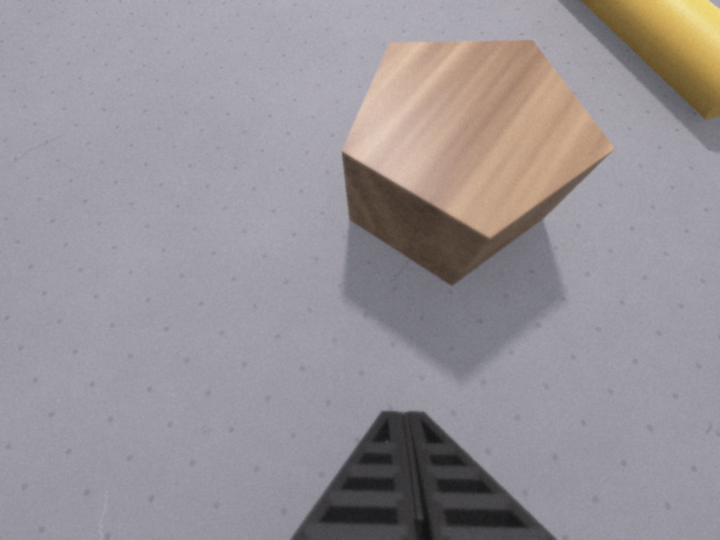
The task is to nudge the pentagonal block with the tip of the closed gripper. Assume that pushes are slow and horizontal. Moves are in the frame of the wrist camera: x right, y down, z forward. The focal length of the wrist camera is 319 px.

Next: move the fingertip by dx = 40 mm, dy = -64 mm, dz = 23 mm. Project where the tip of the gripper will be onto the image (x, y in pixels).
[515, 195]

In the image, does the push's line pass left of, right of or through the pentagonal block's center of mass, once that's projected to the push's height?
Right of it

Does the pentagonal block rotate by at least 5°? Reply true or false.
true
